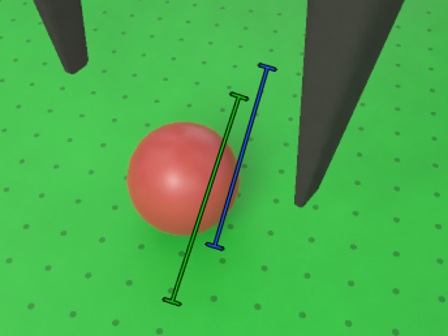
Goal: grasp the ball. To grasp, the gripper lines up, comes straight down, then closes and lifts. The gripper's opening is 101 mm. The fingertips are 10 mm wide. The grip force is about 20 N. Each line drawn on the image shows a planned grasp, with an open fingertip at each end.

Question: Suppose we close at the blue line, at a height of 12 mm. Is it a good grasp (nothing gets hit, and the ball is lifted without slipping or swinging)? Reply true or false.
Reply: false
